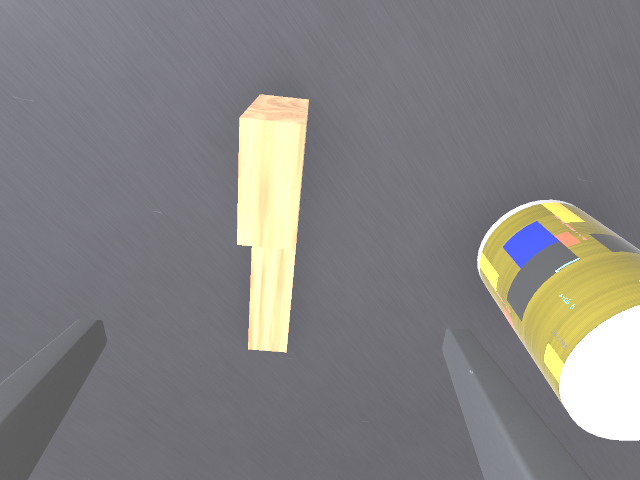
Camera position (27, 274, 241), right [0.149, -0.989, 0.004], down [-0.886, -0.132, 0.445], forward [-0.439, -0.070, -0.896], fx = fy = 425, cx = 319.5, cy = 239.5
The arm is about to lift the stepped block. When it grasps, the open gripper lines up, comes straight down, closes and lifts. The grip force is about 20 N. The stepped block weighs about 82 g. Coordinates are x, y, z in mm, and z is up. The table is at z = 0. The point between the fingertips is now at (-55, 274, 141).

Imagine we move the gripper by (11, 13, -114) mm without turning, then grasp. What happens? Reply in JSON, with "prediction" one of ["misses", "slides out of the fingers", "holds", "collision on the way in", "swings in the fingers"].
{"prediction": "holds"}

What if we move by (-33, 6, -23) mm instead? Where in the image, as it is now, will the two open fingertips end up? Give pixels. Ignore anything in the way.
(122, 358) and (388, 364)

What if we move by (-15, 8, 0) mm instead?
(82, 367) and (405, 374)
